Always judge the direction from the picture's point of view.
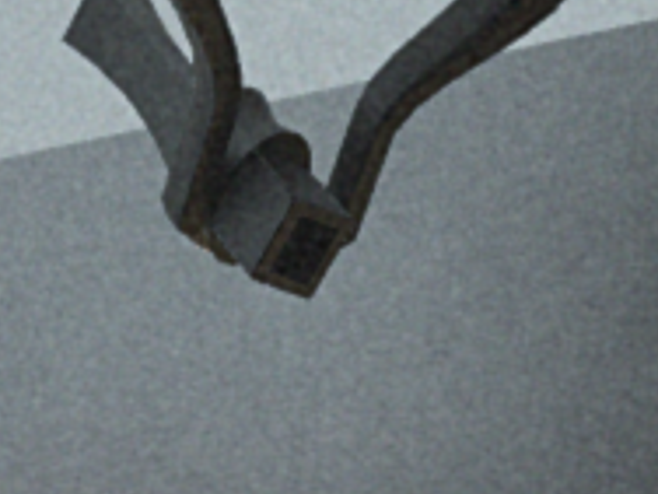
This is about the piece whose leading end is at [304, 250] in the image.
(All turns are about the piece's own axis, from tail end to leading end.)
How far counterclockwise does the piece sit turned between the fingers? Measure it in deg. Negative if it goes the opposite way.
-13
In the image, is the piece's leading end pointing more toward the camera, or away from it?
Toward
